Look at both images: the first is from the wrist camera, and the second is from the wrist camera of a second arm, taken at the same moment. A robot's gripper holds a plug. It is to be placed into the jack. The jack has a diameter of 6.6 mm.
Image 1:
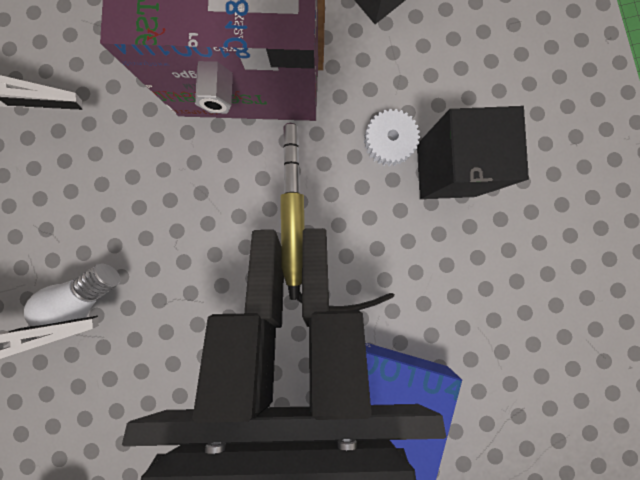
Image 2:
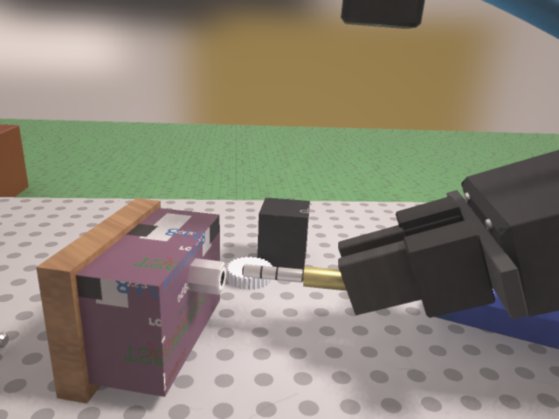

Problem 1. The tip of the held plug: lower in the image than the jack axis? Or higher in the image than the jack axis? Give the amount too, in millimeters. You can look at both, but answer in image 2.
Higher, 5 mm
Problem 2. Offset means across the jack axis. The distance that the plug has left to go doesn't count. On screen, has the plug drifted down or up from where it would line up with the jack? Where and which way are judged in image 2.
Up
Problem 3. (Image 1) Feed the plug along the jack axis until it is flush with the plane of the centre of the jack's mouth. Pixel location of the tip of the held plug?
(290,121)
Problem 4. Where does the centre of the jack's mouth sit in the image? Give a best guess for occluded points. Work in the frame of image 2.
(222,278)
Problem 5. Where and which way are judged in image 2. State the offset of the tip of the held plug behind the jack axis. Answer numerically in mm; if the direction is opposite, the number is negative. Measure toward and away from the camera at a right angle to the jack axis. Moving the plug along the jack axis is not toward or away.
+30
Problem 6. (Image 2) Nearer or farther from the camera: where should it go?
nearer
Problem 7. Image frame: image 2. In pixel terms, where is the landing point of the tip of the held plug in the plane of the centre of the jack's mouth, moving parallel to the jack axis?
(239,269)
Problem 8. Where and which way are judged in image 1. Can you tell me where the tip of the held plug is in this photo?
(290,125)
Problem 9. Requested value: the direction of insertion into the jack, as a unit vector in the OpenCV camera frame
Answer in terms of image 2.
[-0.98, -0.10, 0.15]
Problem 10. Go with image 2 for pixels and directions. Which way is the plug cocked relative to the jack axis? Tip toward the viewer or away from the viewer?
Toward
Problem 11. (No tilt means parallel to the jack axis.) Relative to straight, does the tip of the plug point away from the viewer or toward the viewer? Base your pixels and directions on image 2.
toward
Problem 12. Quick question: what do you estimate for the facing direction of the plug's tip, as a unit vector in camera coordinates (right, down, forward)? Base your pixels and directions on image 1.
[-0.02, -1.00, 0.03]
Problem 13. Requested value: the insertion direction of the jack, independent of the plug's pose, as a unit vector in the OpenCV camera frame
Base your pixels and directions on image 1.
[0.03, -1.00, 0.03]
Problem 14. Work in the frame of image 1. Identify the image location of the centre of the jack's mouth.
(213,105)
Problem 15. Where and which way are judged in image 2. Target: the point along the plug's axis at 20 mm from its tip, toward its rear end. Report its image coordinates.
(283,274)
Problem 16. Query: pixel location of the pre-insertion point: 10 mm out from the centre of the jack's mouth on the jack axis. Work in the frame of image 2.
(245,281)
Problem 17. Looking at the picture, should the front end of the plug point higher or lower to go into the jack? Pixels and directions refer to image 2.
higher
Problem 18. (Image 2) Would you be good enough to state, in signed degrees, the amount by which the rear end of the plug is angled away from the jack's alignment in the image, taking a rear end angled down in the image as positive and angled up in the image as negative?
-2°
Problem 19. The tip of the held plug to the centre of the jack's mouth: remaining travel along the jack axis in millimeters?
2 mm
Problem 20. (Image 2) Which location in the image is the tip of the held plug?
(242,270)
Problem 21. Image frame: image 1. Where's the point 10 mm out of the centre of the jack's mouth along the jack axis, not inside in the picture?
(211,131)
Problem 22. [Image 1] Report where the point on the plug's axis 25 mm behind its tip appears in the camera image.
(291,183)
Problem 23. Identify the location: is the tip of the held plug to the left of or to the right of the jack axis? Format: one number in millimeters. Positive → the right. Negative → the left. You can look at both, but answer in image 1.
+30
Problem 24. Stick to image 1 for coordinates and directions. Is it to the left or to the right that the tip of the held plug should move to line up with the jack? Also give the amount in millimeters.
Left, 30 mm
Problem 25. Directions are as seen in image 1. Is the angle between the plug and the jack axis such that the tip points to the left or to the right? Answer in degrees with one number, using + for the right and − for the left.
-3
